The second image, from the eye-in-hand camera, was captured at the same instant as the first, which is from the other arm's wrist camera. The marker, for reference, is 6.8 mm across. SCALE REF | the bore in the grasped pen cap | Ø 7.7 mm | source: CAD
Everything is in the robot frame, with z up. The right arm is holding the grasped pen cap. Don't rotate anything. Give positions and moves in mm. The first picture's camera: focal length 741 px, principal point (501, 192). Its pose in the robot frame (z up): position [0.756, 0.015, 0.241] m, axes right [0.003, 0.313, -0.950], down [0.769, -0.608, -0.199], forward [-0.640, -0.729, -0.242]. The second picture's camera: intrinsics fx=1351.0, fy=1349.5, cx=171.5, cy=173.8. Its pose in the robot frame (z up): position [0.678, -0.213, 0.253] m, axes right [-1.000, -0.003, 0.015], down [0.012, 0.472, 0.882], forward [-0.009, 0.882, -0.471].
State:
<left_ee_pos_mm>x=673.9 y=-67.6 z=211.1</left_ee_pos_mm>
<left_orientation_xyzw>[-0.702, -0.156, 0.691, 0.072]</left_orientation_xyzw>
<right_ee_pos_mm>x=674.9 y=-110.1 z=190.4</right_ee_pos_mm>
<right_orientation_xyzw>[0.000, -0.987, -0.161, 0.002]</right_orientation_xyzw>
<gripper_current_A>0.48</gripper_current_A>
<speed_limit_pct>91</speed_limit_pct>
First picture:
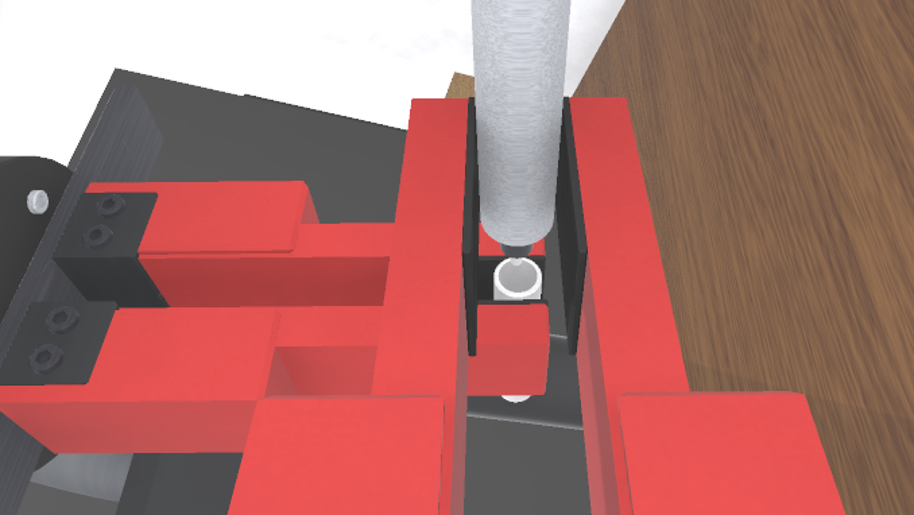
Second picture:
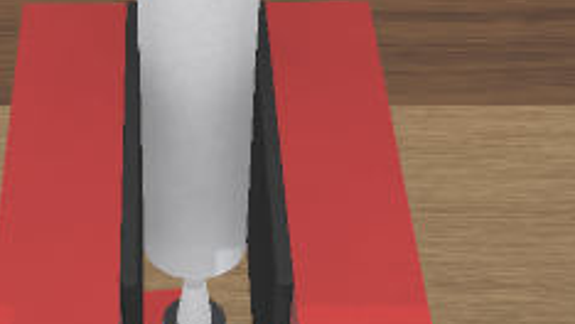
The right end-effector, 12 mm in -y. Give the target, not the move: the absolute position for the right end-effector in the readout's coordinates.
x=674.9 y=-122.1 z=190.4
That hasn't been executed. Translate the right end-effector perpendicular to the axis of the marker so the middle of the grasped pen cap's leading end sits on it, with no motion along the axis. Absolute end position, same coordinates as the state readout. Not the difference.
x=674.9 y=-110.2 z=190.7
